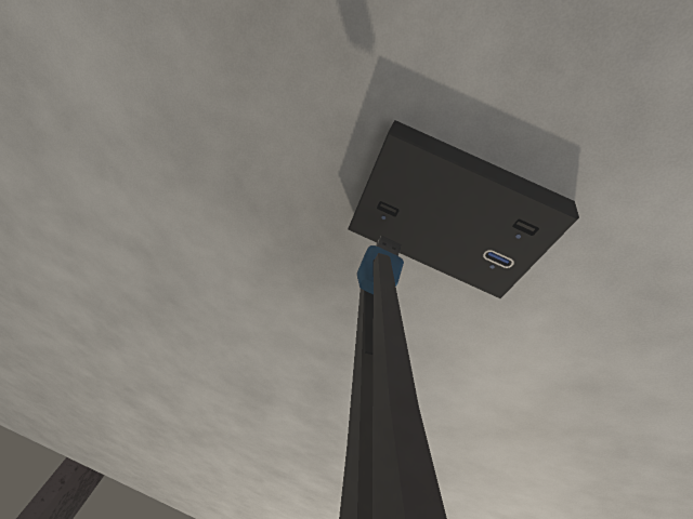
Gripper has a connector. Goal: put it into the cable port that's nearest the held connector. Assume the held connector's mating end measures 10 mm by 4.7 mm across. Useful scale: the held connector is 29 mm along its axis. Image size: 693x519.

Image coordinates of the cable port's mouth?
(387,209)

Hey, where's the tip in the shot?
(389,243)

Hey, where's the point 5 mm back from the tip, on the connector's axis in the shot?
(386,250)

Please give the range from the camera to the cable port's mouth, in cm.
18.4 cm

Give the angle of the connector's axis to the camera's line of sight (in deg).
39°

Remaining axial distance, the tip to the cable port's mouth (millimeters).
23.1 mm

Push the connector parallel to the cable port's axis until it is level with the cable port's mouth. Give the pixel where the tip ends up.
(399,214)

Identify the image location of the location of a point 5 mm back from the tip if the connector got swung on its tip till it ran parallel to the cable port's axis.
(386,250)

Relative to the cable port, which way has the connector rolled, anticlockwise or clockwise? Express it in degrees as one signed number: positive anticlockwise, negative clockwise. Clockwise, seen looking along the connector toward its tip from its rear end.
-1
